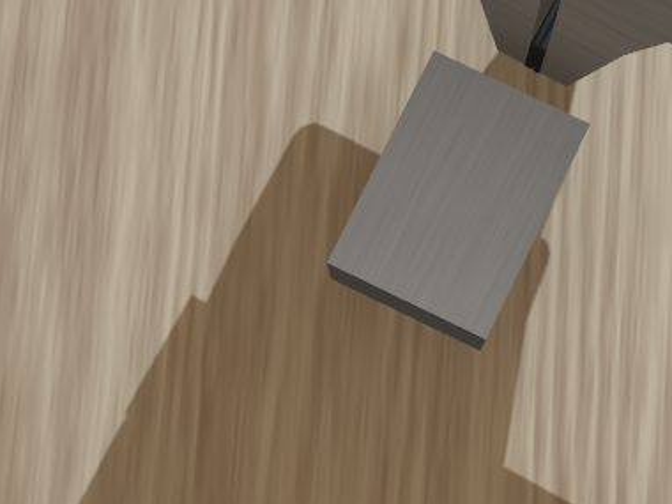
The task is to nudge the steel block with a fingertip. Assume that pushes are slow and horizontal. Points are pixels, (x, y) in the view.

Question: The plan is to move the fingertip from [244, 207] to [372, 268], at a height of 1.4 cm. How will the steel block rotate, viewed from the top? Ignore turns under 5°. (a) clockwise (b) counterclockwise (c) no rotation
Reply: b
